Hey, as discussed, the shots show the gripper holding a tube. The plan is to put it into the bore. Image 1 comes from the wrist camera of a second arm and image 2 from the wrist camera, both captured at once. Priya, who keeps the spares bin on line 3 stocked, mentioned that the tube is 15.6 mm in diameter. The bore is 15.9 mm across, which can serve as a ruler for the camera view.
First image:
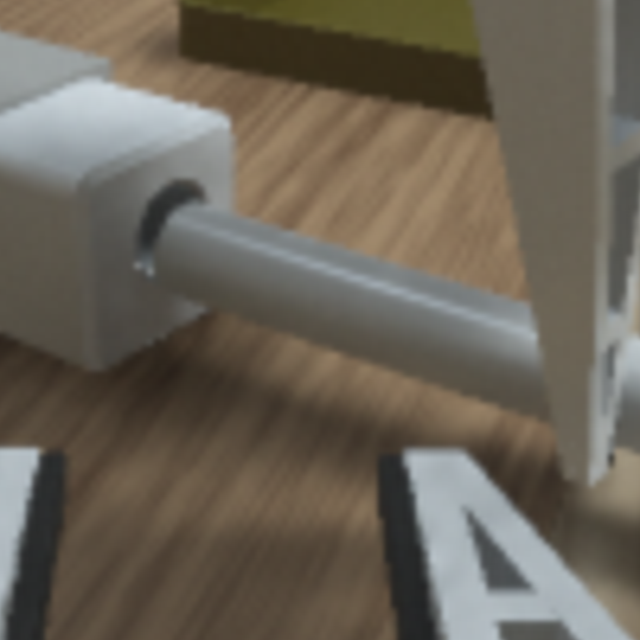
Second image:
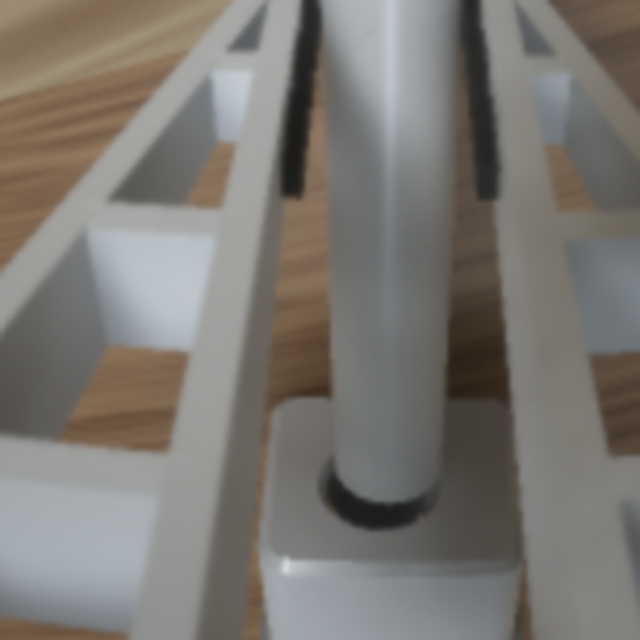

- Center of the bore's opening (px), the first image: (173, 231)
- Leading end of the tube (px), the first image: (185, 248)
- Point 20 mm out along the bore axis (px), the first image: (269, 263)
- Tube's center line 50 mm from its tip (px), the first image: (442, 333)
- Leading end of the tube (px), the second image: (388, 462)
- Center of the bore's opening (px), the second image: (379, 484)
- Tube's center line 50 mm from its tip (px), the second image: (389, 222)
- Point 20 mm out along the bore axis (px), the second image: (379, 403)
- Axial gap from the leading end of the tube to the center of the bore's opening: 3.6 mm
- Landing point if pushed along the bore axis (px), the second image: (388, 476)
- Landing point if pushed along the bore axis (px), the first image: (168, 243)

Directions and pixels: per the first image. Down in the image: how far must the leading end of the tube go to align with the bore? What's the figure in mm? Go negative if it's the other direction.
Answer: -2.0

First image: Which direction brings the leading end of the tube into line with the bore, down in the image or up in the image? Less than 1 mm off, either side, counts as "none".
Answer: Up

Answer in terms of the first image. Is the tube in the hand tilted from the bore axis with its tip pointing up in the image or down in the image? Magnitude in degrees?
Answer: 0°

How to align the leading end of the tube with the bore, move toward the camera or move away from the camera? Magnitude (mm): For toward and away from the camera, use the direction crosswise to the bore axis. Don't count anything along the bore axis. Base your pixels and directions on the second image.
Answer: Toward, 1.6 mm
